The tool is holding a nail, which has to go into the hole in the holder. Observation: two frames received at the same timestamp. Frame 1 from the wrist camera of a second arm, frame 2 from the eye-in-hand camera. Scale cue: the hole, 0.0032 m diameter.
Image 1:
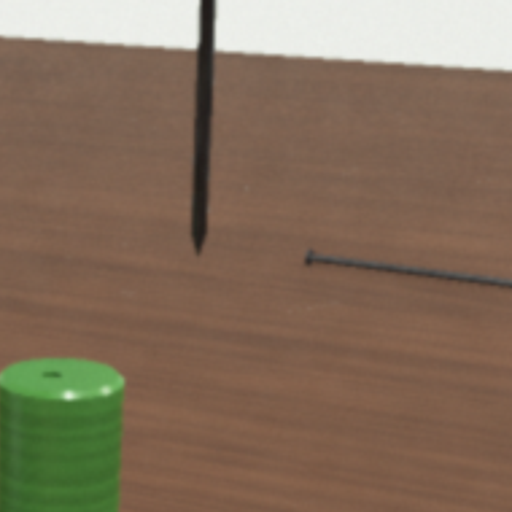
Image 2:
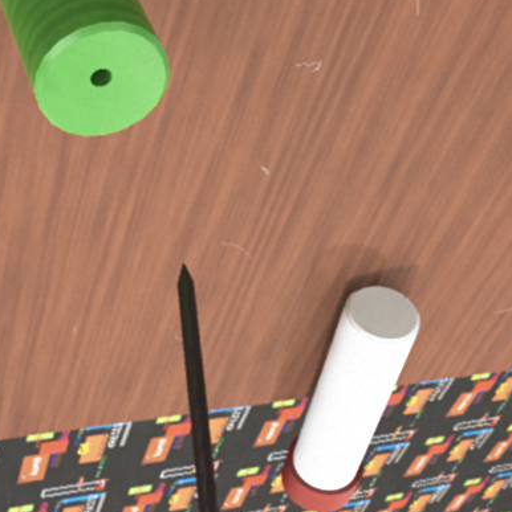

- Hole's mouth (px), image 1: (51, 374)
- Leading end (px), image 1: (198, 255)
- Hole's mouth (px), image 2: (101, 77)
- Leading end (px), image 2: (183, 264)
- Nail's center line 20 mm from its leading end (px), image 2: (195, 377)
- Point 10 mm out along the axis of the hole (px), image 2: (121, 123)
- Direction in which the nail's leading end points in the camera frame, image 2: [-0.11, -0.78, 0.62]
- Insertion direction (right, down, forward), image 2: [-0.35, -0.73, 0.58]
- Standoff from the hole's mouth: 18.9 mm
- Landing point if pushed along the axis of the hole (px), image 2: (145, 177)
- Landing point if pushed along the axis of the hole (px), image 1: (191, 373)

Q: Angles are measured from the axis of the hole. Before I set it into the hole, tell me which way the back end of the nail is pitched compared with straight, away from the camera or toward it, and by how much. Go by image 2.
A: Toward the camera by 3°

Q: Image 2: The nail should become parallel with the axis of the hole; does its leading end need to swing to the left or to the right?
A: Left

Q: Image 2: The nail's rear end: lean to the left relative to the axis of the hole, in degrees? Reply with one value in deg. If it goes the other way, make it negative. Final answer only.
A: 14

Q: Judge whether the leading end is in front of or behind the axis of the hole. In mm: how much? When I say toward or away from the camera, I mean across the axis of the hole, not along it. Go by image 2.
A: Behind, 22.1 mm
